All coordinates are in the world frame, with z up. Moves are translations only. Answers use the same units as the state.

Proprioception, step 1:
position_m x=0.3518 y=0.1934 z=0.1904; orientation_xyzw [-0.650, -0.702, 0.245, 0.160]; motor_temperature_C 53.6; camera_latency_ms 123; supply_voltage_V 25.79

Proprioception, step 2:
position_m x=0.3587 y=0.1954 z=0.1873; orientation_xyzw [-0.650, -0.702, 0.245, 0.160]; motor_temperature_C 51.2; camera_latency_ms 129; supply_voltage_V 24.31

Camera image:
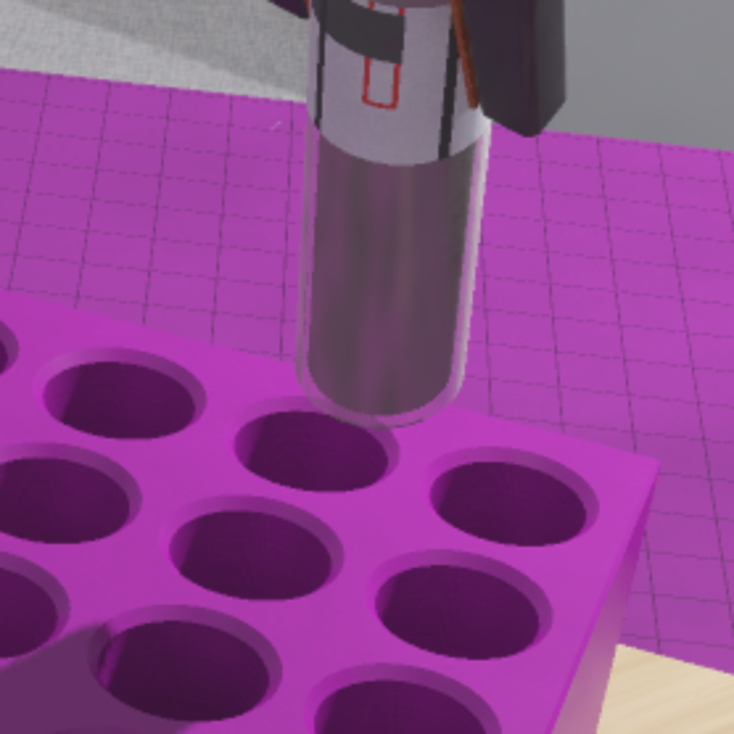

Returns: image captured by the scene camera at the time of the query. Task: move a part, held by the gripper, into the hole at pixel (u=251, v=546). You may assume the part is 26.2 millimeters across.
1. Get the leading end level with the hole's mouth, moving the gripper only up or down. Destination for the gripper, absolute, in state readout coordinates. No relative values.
x=0.3587 y=0.1954 z=0.1450
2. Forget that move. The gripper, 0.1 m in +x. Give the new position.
x=0.4587 y=0.1954 z=0.1873
